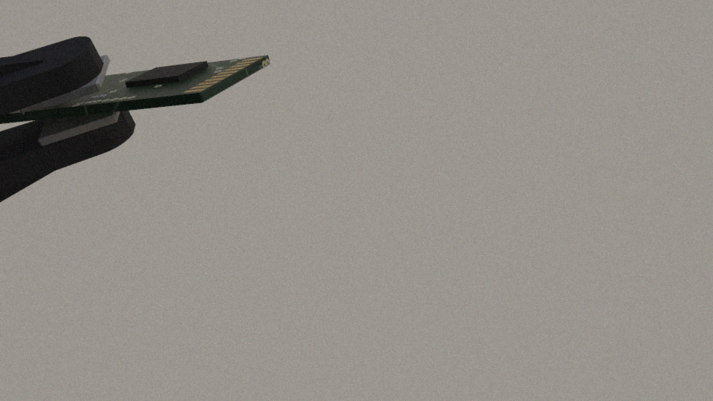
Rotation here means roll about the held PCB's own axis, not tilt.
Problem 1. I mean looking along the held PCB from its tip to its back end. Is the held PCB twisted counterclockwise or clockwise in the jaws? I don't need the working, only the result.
clockwise
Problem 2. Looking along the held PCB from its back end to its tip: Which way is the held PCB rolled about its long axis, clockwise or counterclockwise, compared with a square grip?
counterclockwise
